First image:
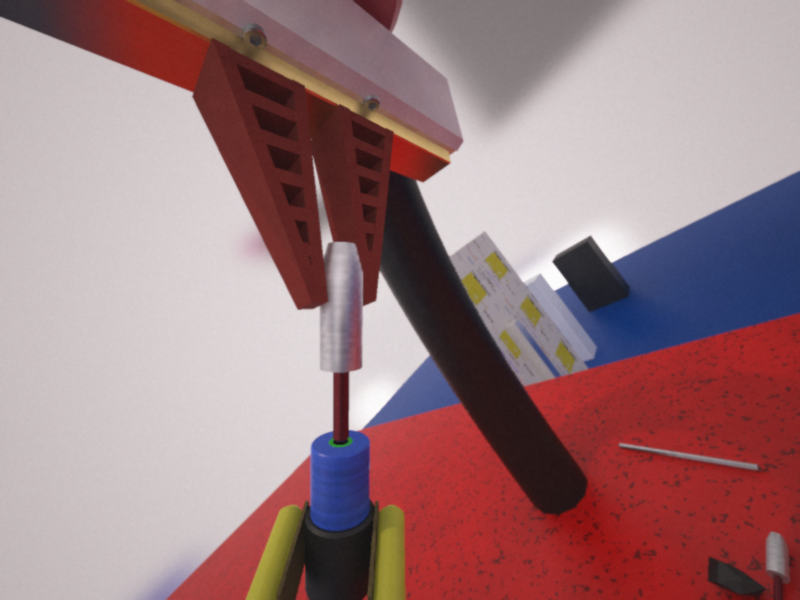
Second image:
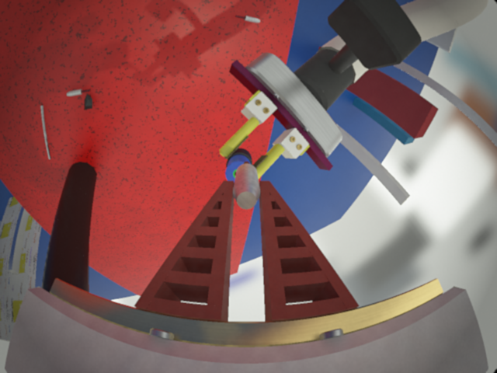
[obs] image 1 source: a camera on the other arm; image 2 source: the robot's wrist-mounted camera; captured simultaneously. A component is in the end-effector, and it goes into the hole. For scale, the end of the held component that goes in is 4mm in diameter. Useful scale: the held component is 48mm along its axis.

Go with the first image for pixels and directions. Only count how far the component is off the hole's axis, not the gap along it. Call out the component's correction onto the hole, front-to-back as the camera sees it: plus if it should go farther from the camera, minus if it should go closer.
+9.1 mm
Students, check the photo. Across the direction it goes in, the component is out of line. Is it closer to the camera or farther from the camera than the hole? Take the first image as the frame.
Closer
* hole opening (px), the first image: [340, 441]
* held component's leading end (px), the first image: [340, 439]
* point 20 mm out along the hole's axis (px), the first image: [340, 369]
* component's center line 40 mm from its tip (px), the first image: [341, 277]
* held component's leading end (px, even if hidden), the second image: [246, 164]
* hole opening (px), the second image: [238, 174]
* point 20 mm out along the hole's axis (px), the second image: [236, 185]
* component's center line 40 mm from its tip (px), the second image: [246, 191]
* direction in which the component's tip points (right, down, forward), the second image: [0.00, -0.36, 0.93]
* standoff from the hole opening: 0.49 cm
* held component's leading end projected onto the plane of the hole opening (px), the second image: [246, 162]
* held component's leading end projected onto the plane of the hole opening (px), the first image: [340, 458]
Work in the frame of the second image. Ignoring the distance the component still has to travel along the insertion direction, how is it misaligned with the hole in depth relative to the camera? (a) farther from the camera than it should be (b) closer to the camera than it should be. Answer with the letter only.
b
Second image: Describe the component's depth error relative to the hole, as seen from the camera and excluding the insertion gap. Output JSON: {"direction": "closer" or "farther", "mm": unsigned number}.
{"direction": "closer", "mm": 7.9}
